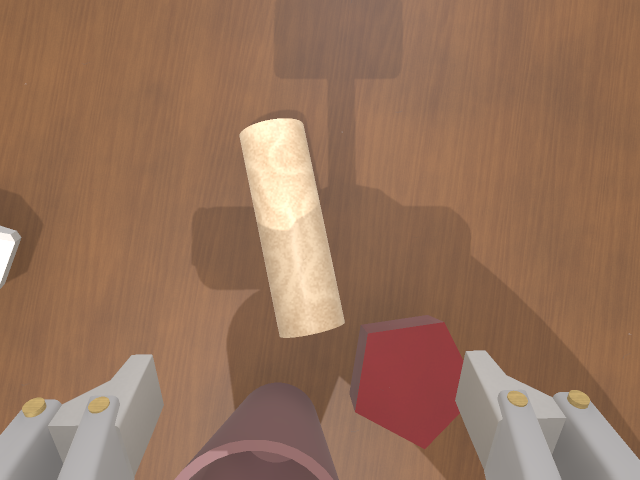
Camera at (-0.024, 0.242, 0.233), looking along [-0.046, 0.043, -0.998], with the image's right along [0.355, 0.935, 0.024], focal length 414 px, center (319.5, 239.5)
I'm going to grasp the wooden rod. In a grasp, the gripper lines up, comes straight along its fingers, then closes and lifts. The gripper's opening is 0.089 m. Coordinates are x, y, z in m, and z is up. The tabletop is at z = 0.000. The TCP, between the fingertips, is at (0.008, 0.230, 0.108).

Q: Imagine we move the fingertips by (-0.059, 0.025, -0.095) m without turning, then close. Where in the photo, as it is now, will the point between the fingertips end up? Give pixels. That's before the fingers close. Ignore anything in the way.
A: (315, 208)

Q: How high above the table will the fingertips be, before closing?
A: 0.014 m

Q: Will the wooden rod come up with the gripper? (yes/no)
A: yes
